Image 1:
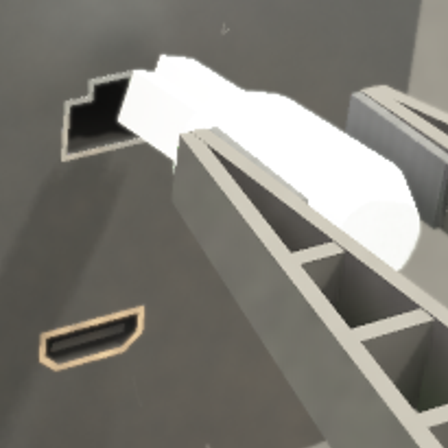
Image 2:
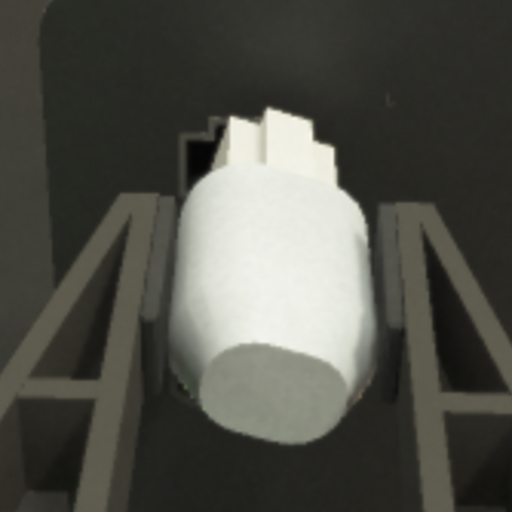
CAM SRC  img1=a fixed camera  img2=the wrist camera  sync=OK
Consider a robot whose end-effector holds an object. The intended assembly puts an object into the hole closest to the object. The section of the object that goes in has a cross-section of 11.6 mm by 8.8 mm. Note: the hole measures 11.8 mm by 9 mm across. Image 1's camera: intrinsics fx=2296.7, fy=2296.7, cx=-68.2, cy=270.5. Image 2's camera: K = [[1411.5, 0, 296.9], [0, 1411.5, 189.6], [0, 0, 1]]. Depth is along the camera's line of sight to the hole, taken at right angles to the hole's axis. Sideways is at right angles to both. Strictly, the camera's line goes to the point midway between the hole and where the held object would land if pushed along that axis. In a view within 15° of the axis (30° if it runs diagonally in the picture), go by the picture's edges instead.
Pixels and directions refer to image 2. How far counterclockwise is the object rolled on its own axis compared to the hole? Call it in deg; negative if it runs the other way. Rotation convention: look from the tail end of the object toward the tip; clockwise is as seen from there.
-17
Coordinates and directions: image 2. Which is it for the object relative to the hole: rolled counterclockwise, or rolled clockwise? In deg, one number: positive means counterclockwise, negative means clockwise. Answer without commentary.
-17
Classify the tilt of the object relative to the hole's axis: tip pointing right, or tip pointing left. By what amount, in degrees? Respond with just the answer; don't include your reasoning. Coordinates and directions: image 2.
Left, 1°
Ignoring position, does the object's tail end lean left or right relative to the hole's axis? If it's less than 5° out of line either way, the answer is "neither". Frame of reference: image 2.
neither
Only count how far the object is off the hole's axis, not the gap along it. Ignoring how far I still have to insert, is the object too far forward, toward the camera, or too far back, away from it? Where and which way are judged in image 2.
It's too far forward.
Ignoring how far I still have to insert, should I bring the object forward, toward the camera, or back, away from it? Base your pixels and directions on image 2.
I should bring it back.
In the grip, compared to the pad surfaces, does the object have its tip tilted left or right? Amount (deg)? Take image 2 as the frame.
Left, 1°
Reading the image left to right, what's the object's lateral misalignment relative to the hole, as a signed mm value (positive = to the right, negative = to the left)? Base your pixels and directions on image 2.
+4 mm
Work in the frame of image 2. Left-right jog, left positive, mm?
4 mm
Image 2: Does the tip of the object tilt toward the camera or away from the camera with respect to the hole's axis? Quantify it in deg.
Away, 1°
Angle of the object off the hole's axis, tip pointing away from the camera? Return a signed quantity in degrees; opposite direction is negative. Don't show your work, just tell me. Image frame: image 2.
1
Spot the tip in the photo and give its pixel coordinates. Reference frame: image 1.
[161, 98]
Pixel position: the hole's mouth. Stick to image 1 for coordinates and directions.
[108, 121]
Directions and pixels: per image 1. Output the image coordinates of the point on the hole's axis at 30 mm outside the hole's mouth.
[249, 230]
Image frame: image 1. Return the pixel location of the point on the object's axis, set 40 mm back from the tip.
[372, 239]
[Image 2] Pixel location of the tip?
[272, 156]
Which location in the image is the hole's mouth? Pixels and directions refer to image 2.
[238, 167]
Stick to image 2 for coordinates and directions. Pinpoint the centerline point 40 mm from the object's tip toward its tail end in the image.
[273, 389]
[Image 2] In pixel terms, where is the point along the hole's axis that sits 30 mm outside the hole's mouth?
[224, 329]
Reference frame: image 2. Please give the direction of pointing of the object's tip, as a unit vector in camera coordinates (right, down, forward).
[-0.02, -0.51, 0.86]
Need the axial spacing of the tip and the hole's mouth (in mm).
5 mm
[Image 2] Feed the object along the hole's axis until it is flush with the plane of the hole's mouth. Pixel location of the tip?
[273, 132]
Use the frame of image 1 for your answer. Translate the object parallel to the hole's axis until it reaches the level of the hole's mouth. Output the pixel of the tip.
[137, 80]
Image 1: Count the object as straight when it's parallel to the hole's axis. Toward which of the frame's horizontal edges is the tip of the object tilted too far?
Toward the bottom edge
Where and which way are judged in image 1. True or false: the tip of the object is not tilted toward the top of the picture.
True
